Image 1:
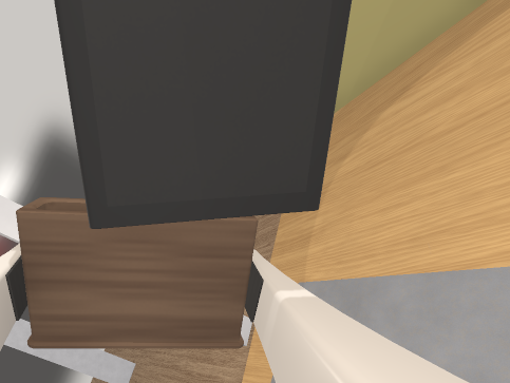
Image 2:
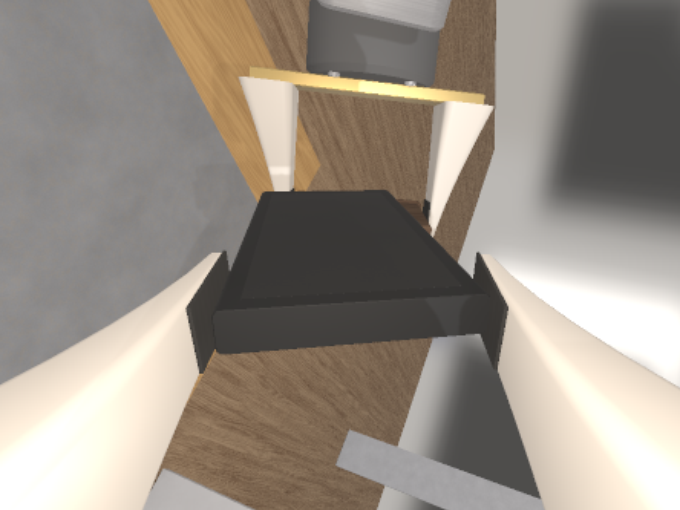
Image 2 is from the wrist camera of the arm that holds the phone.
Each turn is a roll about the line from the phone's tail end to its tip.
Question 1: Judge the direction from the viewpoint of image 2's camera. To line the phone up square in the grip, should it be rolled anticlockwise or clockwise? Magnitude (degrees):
clockwise, 0.3°
